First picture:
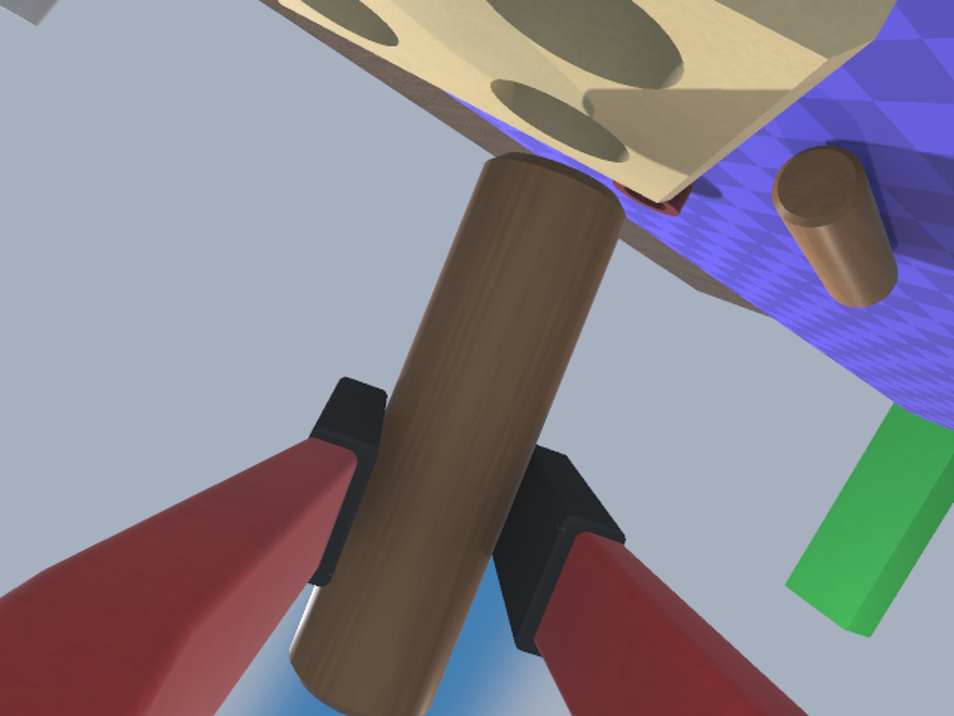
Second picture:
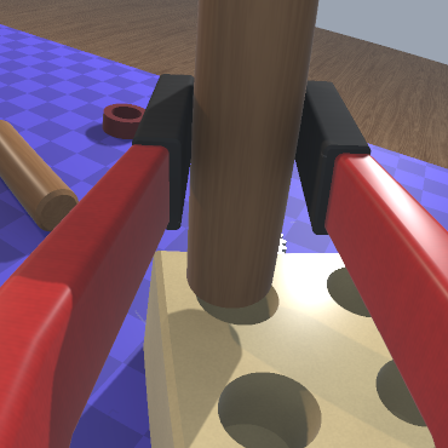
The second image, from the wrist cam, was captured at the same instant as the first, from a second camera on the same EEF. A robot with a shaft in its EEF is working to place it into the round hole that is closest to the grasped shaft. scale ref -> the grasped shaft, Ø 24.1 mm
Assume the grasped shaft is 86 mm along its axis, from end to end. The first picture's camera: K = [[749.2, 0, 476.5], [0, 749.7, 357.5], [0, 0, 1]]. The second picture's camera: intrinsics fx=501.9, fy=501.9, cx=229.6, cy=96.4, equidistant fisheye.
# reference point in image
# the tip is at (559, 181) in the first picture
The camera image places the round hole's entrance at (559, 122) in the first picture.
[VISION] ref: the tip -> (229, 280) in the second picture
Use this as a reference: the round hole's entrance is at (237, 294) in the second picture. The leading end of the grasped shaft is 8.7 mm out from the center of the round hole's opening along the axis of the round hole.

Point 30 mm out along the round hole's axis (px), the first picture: (472, 287)
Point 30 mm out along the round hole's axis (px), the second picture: (257, 214)
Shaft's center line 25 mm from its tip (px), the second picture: (236, 213)
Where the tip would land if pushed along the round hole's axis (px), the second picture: (224, 301)
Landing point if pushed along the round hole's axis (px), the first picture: (585, 131)
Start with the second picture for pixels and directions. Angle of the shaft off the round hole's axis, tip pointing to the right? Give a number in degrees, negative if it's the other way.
+4
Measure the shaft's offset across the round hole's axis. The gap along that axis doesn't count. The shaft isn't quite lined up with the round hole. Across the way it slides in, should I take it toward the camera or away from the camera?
away
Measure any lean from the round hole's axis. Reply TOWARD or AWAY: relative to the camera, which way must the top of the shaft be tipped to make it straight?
AWAY
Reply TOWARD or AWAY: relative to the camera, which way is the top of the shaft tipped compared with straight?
TOWARD
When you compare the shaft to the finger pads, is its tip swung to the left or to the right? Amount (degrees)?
Left, 2°
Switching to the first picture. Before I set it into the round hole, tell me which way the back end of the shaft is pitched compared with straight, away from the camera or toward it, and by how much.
Toward the camera by 6°
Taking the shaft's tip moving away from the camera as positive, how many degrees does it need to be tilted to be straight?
-6°
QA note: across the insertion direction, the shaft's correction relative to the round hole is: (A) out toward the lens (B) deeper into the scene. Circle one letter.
B
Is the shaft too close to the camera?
Yes.
